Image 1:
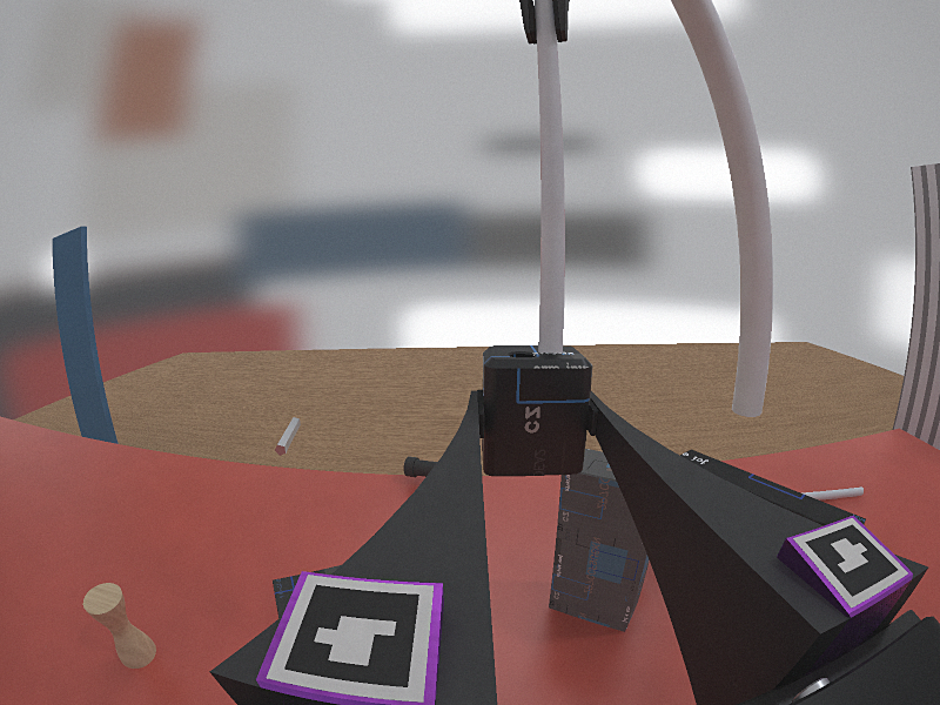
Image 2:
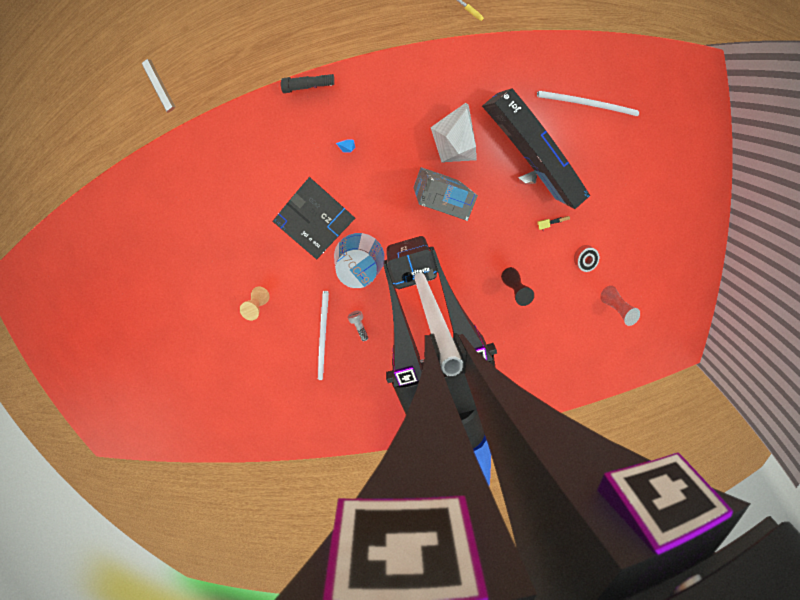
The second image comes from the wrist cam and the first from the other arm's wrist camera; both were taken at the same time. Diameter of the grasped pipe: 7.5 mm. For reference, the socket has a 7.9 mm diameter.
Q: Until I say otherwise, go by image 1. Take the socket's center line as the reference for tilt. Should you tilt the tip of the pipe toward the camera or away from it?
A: away
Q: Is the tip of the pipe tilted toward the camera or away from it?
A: toward
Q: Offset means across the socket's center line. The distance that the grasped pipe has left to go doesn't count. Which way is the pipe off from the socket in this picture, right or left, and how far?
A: Right, 8.6 mm
